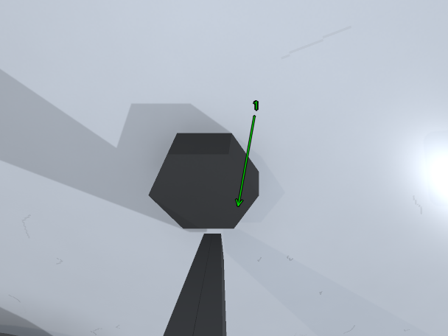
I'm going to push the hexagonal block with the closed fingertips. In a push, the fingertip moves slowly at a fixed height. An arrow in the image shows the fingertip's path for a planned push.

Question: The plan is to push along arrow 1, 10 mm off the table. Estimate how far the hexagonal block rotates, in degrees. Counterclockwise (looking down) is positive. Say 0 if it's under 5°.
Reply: -31

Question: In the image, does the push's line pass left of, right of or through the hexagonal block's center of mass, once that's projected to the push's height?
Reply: Right of it

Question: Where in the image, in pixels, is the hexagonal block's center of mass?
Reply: (206, 182)
